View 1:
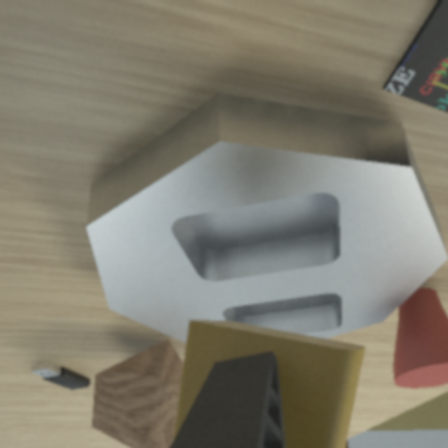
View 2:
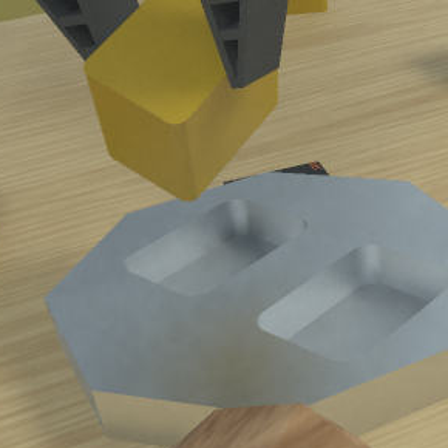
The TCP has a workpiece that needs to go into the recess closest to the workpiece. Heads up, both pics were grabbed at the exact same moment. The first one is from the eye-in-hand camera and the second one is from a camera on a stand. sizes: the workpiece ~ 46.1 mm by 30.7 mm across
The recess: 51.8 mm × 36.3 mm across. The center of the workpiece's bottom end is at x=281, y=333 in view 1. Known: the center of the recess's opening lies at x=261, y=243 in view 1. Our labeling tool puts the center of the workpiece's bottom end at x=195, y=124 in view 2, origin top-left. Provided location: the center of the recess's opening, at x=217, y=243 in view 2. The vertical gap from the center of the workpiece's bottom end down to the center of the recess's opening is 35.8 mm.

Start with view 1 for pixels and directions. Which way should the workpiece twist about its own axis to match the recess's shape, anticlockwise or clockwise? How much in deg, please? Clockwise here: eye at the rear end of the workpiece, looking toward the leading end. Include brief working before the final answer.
Across its leading end, its midline runs from x=209, y=320 to x=361, y=348
Matched to the recess, that would run from x=205, y=319 to x=362, y=347
So it's rolled about 7° anticlockwise
Answer: Clockwise, 7°
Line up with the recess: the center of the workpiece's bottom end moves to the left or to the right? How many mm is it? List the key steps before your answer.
Leading end at x=281, y=333, recess at x=261, y=243
Gap along the axis ≈ 35.8 mm
Pushed straight in, it lands at x=273, y=230
Its miss has a component of 13.0 px to the right
Scale that way ≈ 3.1 px/mm
Offset = 13.0 / 3.1 = 4.2 mm
Answer: Left, 4.2 mm
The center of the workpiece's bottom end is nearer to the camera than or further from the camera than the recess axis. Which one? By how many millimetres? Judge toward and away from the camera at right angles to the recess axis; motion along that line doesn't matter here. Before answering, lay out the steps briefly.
View 1: leading end at x=281, y=333, recess at x=261, y=243
View 2: leading end at x=195, y=124, recess at x=217, y=243
Let g be the gap along the axis, d the offset away from view 1's camera, and s the offset to the right in view 1
s ≈ 4.2 mm
In view 1 it looks 25.0 mm out along the axis: 0.8 g + 0.6 d - 0.01 s = 25.0
In view 2 it looks 34.9 mm out along the axis: 0.88 g - 0.42 d + 0.25 s = 34.9
Solving: g = 35.7 mm, d = -5.8 mm
Answer: Nearer, 5.8 mm
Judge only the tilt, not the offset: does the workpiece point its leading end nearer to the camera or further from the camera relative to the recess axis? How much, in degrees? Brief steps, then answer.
If it were straight, the workpiece would be seen about 65° from end-on
It's seen about 93° from end-on
Its rear end leans 93 - 65 = 28° further from the camera, so its leading end points nearer to the camera
Answer: Nearer, 28°
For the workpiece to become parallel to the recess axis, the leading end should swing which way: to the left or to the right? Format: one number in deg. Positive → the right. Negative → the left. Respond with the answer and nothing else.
-14
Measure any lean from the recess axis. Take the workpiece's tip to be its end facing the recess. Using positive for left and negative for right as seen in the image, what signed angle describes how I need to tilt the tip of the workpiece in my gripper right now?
14°
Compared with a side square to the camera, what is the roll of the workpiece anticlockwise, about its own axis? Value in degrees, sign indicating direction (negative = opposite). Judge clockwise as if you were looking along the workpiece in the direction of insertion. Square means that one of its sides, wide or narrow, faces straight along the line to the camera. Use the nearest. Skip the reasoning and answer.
16
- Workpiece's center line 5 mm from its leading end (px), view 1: x=278, y=350
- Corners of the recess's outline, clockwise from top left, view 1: x=164, y=220, x=339, y=188, x=341, y=262, x=203, y=283
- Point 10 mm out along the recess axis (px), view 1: x=262, y=269
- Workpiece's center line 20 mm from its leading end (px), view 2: x=188, y=79
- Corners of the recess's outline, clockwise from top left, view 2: x=113, y=264, x=234, y=195, x=315, y=223, x=195, y=300
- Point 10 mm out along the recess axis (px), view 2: x=211, y=214
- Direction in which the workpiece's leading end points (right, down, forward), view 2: [-0.11, 0.37, 0.92]
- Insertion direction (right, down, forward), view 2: [0.06, 0.79, 0.62]
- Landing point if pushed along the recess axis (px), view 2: x=216, y=232
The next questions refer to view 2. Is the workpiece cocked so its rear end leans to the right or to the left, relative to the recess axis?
Right
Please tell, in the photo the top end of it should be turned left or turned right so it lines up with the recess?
left
